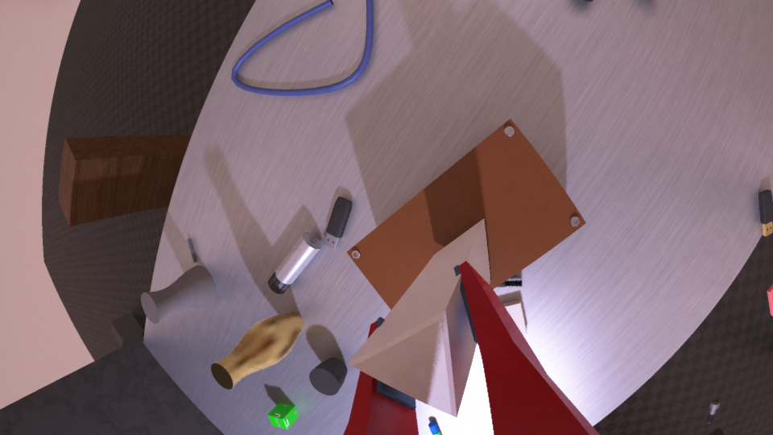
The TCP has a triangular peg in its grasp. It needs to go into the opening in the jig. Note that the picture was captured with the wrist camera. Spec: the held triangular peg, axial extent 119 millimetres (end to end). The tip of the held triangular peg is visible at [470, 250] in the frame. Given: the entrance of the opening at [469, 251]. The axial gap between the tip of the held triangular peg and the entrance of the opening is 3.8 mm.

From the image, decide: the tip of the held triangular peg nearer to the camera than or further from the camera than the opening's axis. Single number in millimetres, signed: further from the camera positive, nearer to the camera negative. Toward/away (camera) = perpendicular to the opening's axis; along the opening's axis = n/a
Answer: -1.6
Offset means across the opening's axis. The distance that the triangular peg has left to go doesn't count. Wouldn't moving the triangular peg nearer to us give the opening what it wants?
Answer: No
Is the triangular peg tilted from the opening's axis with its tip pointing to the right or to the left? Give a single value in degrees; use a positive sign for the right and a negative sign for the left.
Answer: 2
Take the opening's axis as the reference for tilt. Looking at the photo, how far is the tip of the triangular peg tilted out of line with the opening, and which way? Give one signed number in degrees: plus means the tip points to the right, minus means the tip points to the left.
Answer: 2°
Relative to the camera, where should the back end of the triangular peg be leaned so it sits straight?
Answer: Toward the camera
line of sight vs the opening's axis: 16 degrees
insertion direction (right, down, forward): [0.34, -0.19, 0.92]
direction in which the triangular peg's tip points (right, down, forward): [0.38, -0.22, 0.90]
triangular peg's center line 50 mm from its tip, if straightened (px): [460, 278]
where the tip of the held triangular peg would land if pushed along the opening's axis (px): [470, 248]
